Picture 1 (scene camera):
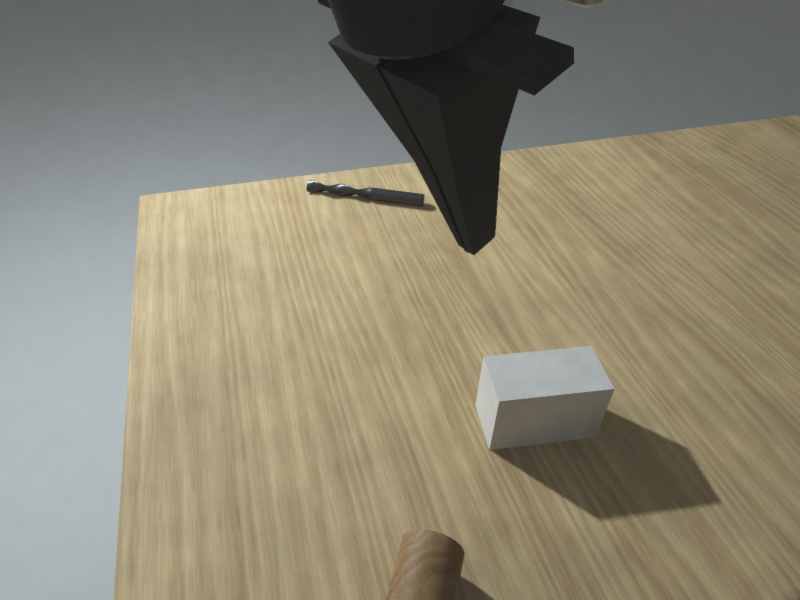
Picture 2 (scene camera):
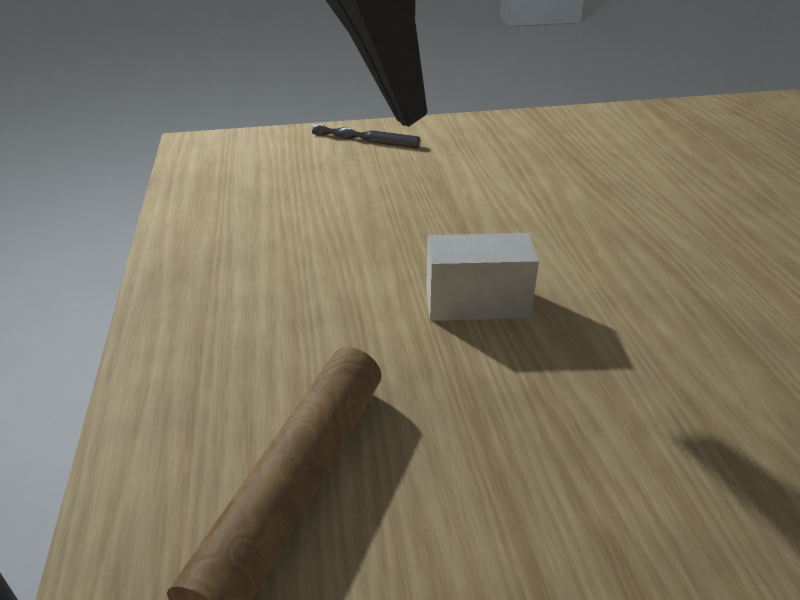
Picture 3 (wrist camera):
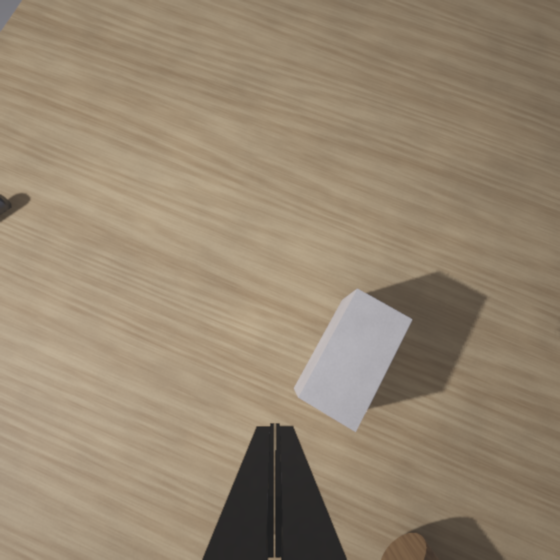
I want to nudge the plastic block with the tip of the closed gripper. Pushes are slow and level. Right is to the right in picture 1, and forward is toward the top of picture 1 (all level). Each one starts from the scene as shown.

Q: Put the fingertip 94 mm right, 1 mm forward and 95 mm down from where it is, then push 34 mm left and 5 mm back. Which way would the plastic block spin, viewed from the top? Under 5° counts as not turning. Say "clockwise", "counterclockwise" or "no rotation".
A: counterclockwise

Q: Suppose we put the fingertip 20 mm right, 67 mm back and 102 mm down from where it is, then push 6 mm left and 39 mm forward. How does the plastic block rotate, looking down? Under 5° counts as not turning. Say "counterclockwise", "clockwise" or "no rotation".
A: clockwise

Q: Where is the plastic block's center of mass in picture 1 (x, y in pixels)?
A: [540, 397]

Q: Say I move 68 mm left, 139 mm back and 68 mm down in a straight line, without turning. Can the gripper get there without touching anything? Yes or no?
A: Yes

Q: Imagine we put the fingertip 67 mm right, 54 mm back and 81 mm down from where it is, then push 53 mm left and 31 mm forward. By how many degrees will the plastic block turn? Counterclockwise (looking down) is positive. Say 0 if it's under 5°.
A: -27

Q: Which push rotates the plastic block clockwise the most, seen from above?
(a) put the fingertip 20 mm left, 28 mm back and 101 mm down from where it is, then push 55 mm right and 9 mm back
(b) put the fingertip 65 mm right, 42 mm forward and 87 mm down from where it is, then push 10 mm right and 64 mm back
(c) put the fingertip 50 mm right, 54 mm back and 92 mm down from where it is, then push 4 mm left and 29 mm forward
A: (b)

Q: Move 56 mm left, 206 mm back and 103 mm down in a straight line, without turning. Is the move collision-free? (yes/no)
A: no

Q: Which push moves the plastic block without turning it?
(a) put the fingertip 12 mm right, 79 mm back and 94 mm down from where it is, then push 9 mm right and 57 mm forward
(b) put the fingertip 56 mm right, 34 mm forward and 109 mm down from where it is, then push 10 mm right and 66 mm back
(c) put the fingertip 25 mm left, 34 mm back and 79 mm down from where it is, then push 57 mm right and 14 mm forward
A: (c)

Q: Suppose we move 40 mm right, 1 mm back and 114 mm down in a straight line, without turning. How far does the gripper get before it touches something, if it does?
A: About 74 mm

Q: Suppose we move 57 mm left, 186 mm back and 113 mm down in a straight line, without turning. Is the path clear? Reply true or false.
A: false
